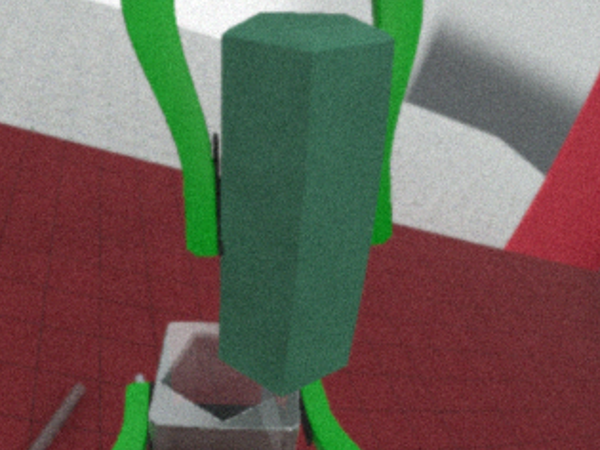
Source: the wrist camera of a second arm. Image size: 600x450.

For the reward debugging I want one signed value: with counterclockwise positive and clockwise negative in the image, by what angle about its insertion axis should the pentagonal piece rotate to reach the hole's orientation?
3°
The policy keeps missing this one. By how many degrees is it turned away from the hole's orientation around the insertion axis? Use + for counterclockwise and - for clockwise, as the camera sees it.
-3°
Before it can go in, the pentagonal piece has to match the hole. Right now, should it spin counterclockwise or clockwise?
counterclockwise
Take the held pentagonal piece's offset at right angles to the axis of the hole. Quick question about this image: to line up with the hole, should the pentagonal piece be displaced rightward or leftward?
It should be displaced leftward.
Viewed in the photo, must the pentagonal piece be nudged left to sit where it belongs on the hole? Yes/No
Yes
